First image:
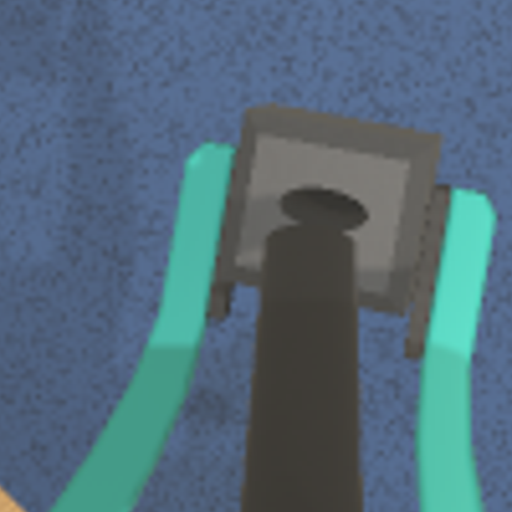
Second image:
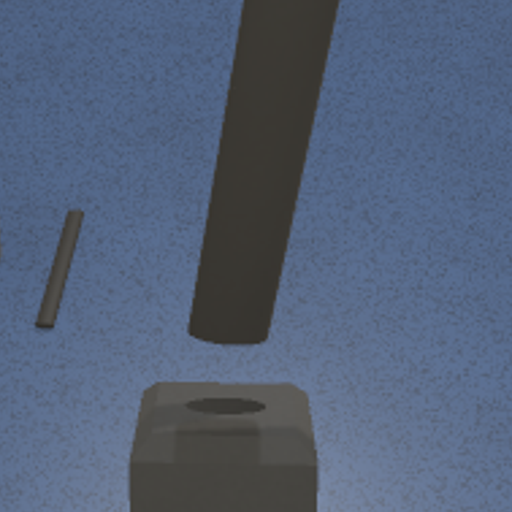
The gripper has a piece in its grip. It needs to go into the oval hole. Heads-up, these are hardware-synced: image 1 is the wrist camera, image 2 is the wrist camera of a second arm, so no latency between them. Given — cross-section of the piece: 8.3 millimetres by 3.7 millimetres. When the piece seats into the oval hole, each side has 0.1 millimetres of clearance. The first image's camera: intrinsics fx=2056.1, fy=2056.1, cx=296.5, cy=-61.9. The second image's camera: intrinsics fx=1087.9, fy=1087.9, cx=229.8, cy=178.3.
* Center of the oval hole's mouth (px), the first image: (323, 209)
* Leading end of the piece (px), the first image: (309, 243)
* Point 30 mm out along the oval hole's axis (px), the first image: (286, 239)
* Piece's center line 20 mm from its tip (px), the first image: (306, 335)
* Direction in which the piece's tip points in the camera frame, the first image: [0.02, -0.22, 0.97]
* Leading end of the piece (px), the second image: (227, 334)
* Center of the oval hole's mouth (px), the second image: (225, 405)
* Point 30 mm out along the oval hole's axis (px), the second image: (231, 125)
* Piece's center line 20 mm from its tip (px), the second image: (261, 160)
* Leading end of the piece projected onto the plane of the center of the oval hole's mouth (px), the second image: (226, 416)
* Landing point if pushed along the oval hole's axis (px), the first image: (319, 234)
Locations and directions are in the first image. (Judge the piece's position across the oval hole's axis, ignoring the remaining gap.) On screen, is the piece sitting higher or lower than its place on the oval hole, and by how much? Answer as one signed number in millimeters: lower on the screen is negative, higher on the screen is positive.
-2.4 mm
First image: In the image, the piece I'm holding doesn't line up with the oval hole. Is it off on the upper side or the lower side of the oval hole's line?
lower
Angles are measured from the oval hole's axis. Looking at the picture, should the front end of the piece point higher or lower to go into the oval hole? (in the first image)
lower
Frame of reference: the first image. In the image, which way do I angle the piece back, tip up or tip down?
Tip down
